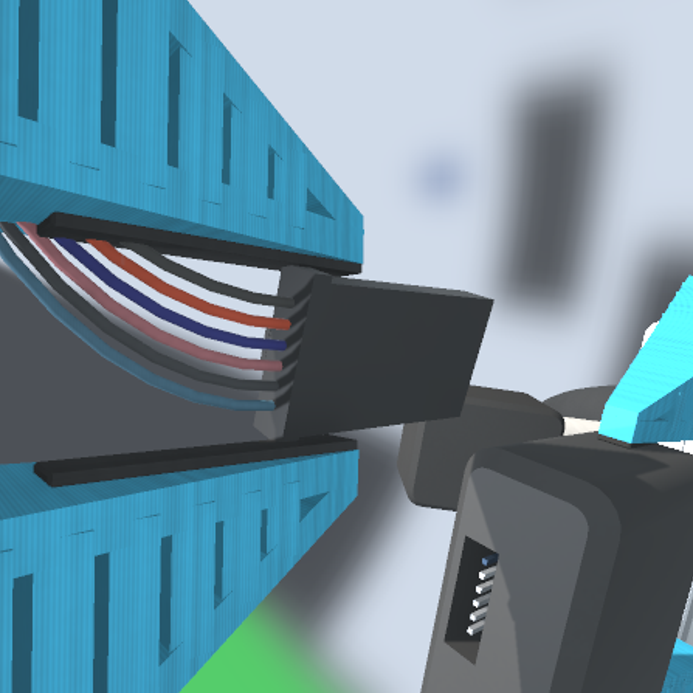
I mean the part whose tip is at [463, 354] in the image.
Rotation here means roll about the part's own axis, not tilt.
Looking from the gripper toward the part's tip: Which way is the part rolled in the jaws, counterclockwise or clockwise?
Clockwise

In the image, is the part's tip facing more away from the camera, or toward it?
Away

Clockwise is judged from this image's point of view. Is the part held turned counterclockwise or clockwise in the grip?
Clockwise
